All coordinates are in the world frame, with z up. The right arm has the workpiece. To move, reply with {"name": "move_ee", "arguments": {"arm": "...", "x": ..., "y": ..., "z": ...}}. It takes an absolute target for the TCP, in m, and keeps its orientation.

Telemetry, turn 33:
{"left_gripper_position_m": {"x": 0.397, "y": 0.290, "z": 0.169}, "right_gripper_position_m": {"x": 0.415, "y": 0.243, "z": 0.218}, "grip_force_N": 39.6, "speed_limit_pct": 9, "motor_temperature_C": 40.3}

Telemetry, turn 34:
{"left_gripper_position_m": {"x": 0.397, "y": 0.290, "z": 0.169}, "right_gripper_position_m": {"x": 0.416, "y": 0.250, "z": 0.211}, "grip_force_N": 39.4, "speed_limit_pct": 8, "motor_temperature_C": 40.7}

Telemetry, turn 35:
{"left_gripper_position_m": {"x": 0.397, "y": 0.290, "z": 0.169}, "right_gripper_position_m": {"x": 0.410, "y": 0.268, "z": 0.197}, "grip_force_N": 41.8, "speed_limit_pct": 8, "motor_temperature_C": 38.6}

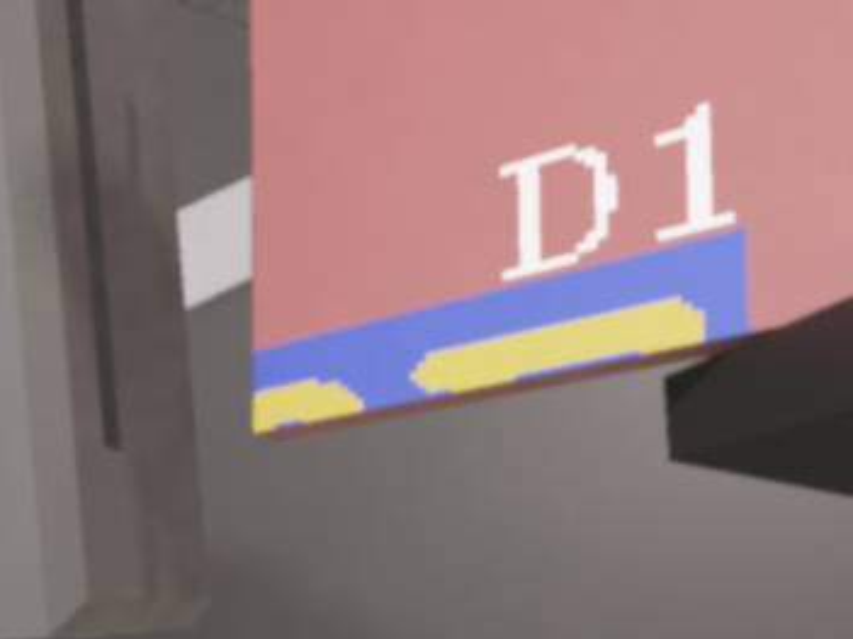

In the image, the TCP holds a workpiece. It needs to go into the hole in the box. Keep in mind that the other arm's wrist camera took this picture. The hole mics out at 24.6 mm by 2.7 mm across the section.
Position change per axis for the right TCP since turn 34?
{"x": -0.006, "y": 0.018, "z": -0.014}
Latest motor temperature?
38.6 C
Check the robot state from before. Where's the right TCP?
{"x": 0.410, "y": 0.268, "z": 0.197}
